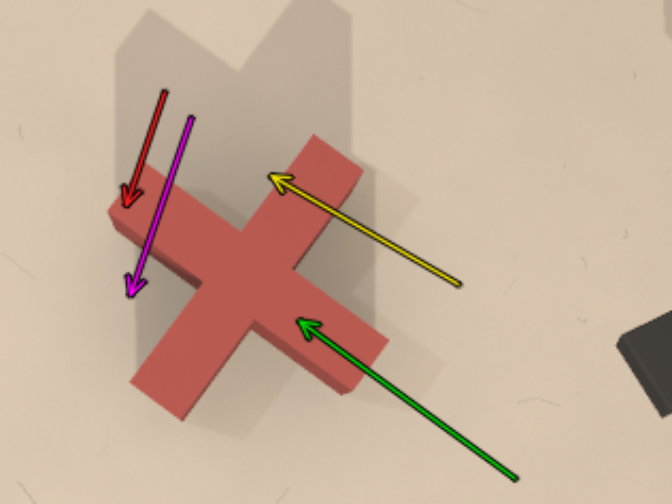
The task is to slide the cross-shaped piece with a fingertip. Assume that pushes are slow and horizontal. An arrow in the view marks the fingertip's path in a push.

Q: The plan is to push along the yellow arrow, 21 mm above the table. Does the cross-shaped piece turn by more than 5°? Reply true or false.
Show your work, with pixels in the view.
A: The push goes from (458, 284) to (272, 176).
In the view, it goes mostly left.
The center of mass is at (246, 282).
The push's line passes above the center of mass.
Pushing left, above the center of mass, turns it counterclockwise.
Answer: true
